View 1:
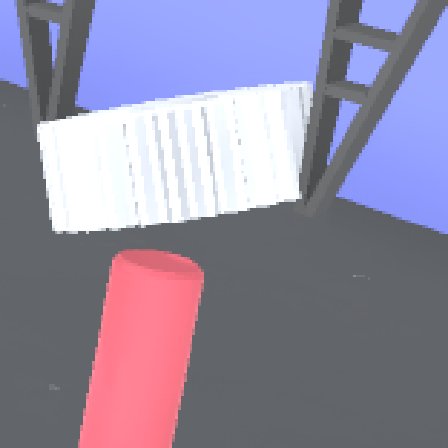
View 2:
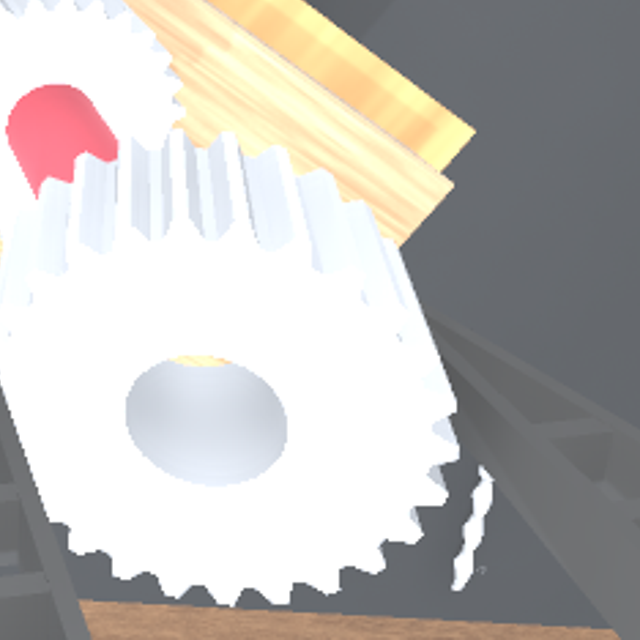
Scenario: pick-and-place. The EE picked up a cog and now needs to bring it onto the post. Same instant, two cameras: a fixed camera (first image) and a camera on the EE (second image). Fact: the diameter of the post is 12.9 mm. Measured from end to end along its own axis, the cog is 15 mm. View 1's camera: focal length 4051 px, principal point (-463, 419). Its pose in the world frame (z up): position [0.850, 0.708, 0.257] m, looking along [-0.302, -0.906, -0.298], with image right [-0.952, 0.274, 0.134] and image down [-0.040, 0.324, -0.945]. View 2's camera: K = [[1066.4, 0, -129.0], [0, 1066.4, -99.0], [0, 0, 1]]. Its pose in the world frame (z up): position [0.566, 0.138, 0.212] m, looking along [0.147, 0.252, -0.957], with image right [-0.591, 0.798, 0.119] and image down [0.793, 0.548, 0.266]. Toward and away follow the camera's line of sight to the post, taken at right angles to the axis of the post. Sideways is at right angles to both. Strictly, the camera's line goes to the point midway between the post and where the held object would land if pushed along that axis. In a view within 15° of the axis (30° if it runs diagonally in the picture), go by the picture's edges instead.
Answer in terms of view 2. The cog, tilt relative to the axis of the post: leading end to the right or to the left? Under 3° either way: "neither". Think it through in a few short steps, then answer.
Leading end at (196, 308)
10 mm back along its center line: (201, 381)
If it were straight, that would be at (243, 381)
The difference has a component of 35.6 px to the left
At about 11.51 px/mm, that's 35.6 / 11.51 = 3.1 mm
Its rear end leans asin(3.1 / 10) = 18° that way, so its leading end points to the right
So: Right

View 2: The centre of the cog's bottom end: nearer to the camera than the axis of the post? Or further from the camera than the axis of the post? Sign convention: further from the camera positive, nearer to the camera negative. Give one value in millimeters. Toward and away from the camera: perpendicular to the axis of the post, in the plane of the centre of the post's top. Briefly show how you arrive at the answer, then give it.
View 2: leading end at (196, 308), post at (158, 304)
View 1: leading end at (188, 209), post at (159, 260)
Let g be the gap along the axis, d the offset away from view 2's camera, and s the offset to the right in view 2
s ≈ 2.9 mm
In view 2 it looks 2.0 mm out along the axis: 0.66 g + 0.75 d - 0.01 s = 2.0
In view 1 it looks 7.7 mm out along the axis: 0.97 g - 0.24 d + 0.02 s = 7.7
Solving: g = 7.0 mm, d = -3.5 mm
So: -3.5

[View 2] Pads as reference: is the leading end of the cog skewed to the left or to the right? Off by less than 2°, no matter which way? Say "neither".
Right
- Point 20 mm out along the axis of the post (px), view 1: (185, 121)
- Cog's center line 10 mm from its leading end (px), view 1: (178, 138)
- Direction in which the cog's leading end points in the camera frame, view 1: [0.16, 0.98, 0.10]
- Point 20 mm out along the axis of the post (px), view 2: (247, 451)
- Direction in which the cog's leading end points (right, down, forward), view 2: [0.24, -0.28, 0.93]
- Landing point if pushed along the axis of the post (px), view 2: (168, 265)
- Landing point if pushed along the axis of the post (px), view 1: (179, 257)

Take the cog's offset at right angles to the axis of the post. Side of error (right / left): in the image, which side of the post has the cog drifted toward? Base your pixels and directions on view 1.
Right

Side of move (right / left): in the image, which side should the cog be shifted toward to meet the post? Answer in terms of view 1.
Left
